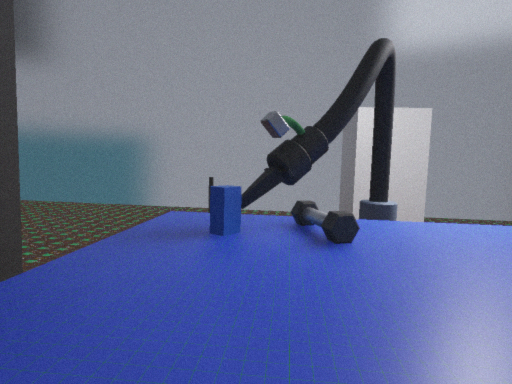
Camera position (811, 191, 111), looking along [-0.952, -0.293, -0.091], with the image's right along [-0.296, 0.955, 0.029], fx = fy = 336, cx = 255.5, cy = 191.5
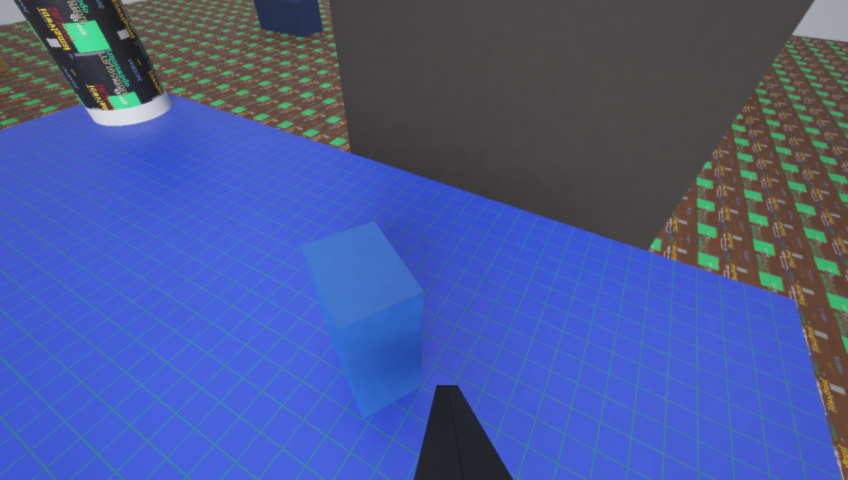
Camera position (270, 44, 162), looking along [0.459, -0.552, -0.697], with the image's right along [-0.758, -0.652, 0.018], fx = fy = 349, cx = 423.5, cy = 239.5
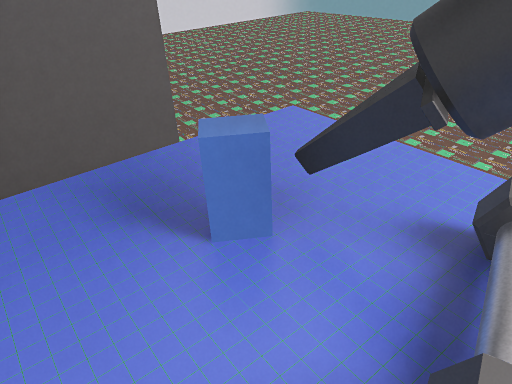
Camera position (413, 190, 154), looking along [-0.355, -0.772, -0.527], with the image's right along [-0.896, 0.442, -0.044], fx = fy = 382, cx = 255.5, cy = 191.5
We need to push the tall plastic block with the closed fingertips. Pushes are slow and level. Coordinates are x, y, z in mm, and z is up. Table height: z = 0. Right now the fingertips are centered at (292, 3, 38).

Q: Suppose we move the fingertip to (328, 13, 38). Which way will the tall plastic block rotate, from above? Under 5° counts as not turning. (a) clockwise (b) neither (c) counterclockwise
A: a

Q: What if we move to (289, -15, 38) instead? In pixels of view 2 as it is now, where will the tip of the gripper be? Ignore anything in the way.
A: (483, 373)

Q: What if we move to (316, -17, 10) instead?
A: (428, 360)

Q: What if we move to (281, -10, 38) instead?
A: (495, 399)

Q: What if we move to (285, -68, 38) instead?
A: (557, 292)

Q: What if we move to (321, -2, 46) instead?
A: (393, 334)

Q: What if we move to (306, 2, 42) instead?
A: (416, 372)

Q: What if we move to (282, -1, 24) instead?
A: (471, 432)
